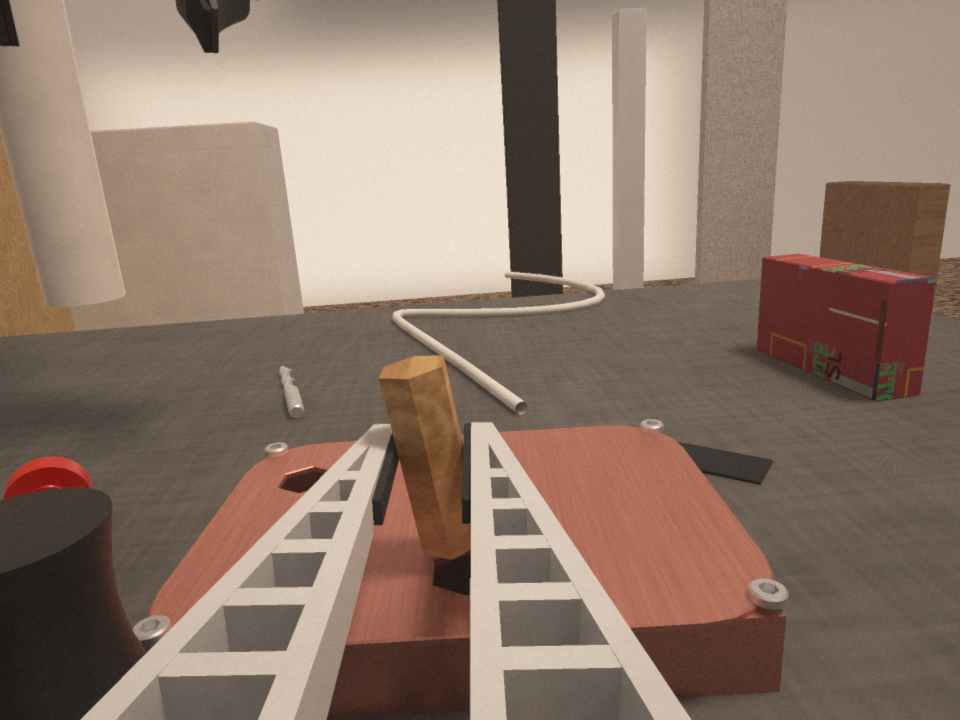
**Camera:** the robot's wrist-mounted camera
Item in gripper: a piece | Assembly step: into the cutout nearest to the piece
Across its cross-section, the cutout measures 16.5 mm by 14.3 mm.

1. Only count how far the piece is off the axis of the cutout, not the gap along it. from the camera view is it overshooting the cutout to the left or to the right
to the left
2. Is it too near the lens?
No
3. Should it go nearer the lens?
Yes
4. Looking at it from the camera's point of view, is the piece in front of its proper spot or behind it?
behind
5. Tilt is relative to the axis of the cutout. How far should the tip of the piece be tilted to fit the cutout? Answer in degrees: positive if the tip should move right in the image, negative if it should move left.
-7°
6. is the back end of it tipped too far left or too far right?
left
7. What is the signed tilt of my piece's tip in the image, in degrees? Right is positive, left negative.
7°
